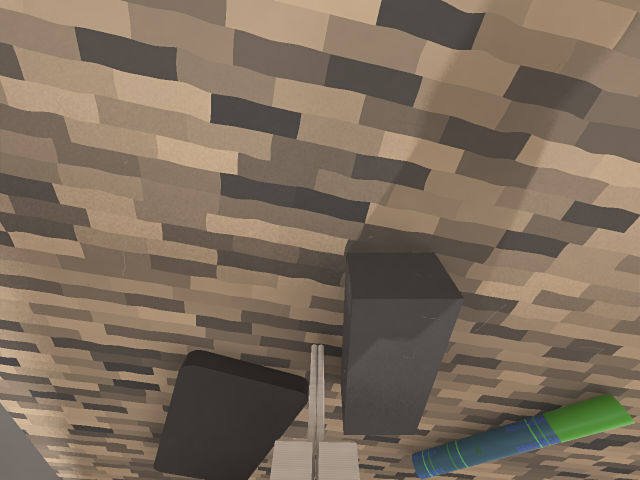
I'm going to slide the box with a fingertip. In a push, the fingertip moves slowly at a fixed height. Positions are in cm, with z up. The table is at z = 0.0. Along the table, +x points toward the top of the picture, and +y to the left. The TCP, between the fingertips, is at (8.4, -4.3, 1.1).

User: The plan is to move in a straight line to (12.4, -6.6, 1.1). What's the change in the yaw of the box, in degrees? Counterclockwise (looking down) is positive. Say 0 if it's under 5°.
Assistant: -13

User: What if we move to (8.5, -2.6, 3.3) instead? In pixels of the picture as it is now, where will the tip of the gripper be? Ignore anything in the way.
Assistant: (277, 397)

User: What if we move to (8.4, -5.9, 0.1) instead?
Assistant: (348, 337)
